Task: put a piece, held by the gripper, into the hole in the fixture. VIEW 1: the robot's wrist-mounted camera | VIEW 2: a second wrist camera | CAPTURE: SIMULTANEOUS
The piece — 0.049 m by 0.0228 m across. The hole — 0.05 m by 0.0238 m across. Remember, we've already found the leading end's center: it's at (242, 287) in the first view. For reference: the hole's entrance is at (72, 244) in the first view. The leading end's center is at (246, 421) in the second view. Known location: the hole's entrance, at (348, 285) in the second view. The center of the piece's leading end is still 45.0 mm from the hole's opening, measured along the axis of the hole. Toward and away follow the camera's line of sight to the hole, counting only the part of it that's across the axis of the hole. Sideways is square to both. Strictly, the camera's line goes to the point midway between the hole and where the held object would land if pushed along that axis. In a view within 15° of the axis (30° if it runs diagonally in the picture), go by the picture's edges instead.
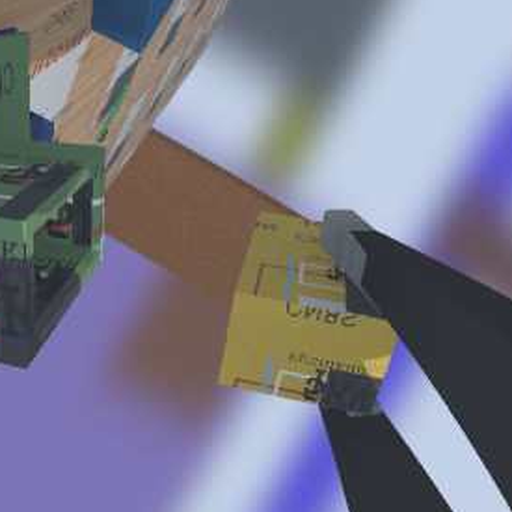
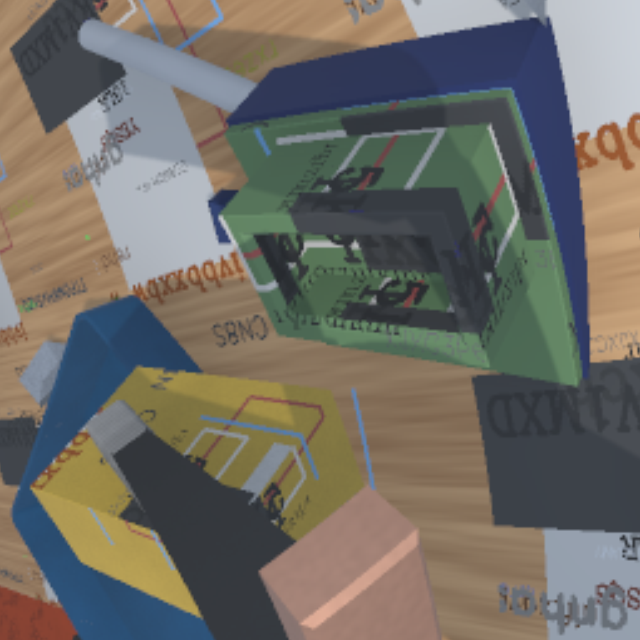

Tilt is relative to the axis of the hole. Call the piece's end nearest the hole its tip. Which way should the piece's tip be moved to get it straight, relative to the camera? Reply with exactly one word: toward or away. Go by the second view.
toward
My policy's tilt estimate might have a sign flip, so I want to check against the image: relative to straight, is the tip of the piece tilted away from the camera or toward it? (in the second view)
The tip is tilted away from the camera.
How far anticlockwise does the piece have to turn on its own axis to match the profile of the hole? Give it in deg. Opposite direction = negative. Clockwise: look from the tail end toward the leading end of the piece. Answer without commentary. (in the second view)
0
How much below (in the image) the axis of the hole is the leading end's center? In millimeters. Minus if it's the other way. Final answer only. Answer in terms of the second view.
-0.2
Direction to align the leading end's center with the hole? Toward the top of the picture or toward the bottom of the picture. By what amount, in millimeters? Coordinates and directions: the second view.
Down, 0.2 mm
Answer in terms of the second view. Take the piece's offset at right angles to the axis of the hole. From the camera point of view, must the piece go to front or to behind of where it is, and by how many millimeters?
To behind, 4.8 mm
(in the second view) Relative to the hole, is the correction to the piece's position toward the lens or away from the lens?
Away from the lens
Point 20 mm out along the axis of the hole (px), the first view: (147, 255)
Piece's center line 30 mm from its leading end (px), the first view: (360, 310)
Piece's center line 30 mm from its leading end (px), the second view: (154, 538)
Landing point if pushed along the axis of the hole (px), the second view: (355, 273)
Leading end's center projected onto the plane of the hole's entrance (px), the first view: (68, 261)
